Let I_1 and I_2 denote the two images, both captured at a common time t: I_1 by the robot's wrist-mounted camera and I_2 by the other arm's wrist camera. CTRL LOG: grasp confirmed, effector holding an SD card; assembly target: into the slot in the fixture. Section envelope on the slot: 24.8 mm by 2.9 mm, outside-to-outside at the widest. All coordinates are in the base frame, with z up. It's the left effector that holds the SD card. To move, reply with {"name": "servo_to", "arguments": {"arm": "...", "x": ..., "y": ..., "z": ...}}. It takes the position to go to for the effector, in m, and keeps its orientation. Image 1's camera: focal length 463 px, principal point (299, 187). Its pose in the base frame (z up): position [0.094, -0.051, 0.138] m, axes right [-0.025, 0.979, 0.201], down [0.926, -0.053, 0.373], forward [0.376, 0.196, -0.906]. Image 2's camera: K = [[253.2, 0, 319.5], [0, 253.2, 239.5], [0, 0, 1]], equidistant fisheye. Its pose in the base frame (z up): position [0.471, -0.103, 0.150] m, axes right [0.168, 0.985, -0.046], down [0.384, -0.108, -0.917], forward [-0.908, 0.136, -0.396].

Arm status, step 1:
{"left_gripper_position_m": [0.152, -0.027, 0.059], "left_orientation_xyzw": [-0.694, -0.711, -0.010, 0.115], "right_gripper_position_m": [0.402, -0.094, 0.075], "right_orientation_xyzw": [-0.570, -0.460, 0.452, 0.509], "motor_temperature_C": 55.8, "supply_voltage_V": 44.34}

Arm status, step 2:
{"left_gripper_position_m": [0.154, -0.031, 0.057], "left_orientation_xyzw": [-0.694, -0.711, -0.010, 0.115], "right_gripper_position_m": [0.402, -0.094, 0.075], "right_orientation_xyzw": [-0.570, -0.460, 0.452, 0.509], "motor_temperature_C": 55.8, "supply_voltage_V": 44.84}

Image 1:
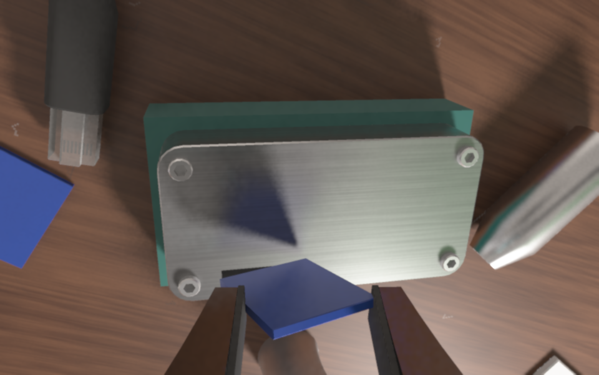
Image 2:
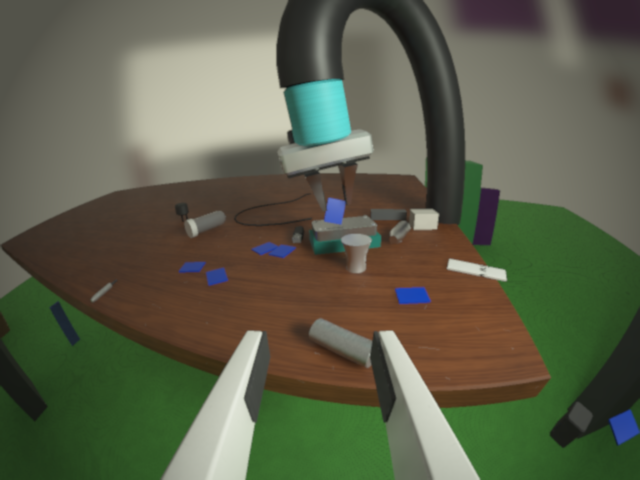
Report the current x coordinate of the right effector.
0.402

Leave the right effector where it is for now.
{"name": "servo_to", "arguments": {"arm": "right", "x": 0.402, "y": -0.094, "z": 0.075}}

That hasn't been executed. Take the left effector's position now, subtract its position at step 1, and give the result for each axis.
[0.002, -0.004, -0.002]
